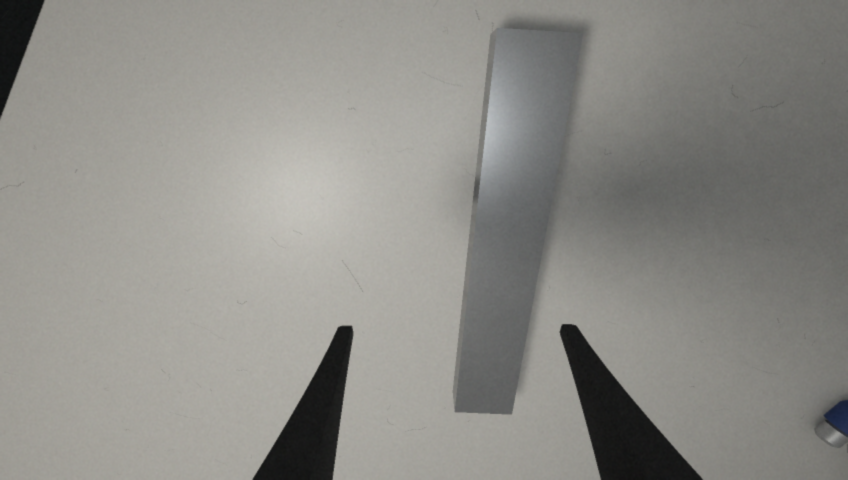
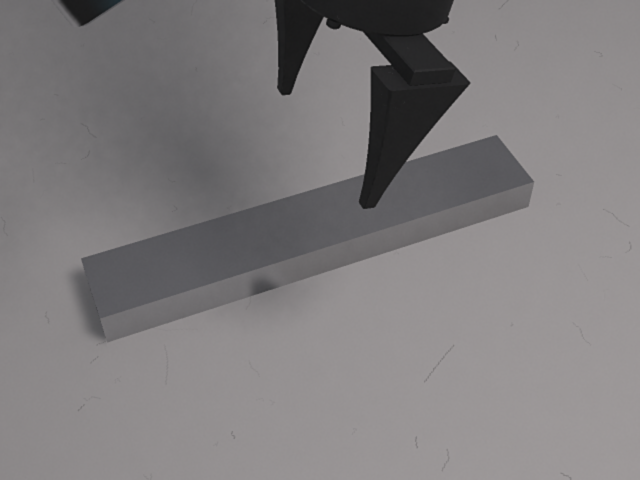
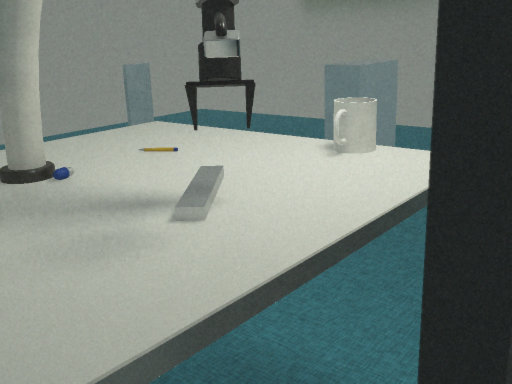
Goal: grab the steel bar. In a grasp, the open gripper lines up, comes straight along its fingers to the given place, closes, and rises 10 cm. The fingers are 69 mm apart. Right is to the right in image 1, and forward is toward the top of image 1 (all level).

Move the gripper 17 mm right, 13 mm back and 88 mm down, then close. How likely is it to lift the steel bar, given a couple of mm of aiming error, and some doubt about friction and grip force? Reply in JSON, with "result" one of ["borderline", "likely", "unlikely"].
{"result": "borderline"}
